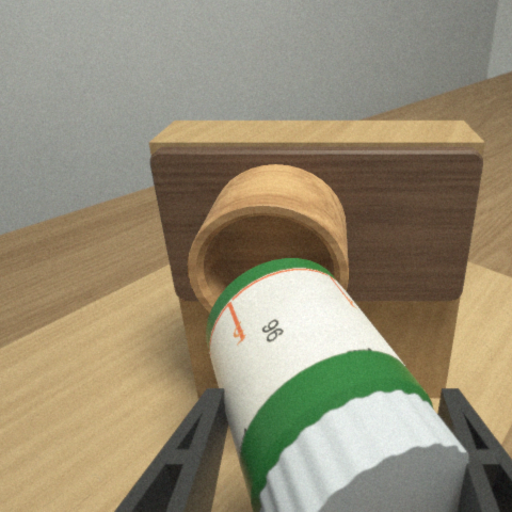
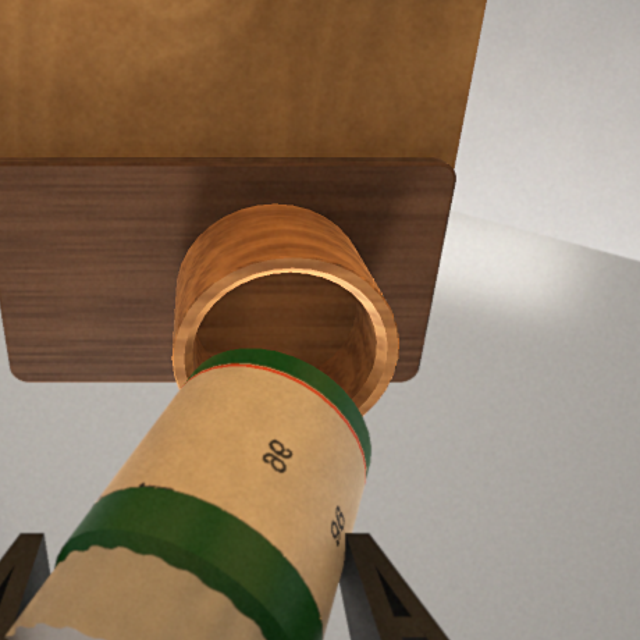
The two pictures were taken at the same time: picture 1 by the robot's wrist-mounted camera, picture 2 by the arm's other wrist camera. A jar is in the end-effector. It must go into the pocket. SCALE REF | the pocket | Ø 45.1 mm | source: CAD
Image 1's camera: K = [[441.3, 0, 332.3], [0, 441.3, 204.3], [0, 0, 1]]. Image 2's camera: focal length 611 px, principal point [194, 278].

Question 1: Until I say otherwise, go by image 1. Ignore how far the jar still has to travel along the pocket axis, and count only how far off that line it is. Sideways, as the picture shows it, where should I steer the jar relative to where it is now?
Further left
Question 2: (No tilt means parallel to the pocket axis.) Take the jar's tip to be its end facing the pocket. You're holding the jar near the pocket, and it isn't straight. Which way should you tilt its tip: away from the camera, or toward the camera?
toward
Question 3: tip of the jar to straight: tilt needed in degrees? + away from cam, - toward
-7°
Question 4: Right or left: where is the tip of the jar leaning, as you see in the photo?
left
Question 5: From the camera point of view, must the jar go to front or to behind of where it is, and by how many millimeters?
To behind, 3 mm
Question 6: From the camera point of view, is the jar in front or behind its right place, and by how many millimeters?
In front, 3 mm
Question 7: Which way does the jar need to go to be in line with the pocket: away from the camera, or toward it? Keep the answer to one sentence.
It needs to go away from the camera.
